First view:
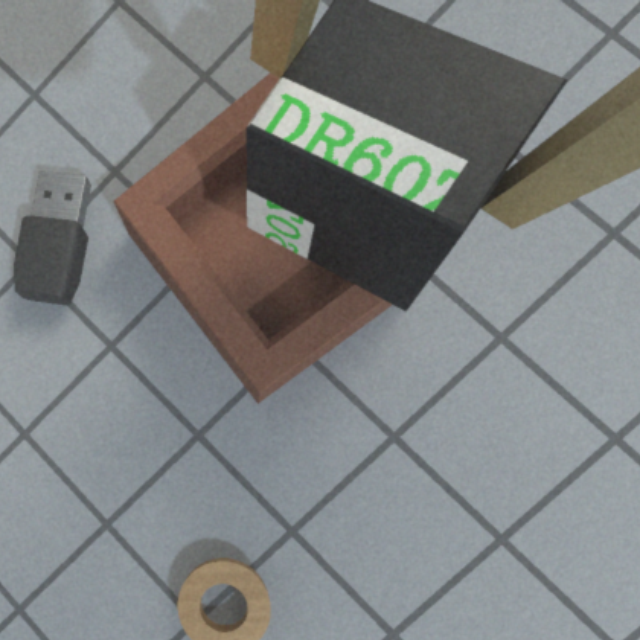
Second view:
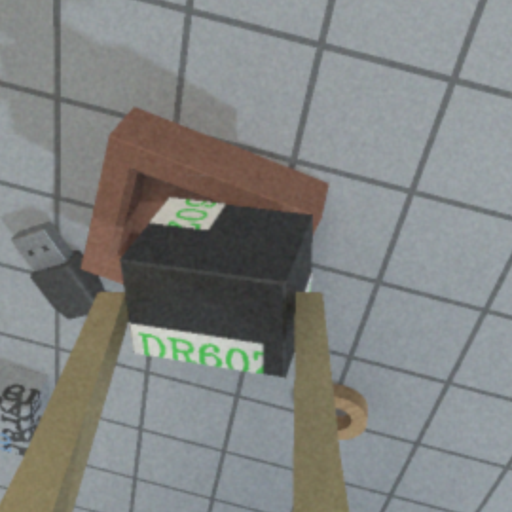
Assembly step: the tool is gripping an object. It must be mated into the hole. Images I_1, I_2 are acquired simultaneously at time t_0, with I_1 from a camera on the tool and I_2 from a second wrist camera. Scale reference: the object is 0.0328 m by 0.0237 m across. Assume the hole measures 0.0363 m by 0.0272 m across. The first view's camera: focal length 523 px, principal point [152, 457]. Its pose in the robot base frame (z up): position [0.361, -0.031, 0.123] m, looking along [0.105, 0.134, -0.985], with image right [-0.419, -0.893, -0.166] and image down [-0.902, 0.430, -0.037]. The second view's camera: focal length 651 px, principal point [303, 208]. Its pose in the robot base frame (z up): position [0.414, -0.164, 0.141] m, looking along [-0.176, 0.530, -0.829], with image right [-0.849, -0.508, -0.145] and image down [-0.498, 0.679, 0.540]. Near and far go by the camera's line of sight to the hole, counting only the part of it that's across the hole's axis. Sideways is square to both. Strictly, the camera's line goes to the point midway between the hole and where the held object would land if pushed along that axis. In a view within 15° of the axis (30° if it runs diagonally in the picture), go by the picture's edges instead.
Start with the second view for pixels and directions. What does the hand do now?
Swing the object's rear end 4.8 degrees right, pivoting on its leading end. Roll it 19.9 degrees clockwise, as seen from its rear end. Move the object 11.1 mm left and 11.4 mm away from the camera. Then push it straight in.
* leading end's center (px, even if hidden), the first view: [359, 215]
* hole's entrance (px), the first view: [269, 227]
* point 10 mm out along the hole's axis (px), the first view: [272, 201]
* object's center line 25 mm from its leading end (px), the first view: [397, 109]
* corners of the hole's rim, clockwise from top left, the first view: [164, 203], [270, 118], [383, 252], [268, 337]
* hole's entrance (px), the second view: [193, 245]
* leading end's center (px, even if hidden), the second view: [242, 249]
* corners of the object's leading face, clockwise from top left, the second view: [173, 198], [311, 215], [309, 298], [181, 280]
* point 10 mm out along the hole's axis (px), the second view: [181, 270]
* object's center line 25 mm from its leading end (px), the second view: [206, 317]
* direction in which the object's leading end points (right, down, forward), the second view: [0.21, -0.48, 0.85]
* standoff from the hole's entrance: 8.1 mm
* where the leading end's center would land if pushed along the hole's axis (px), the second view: [249, 229]
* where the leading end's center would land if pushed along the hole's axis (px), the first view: [350, 235]
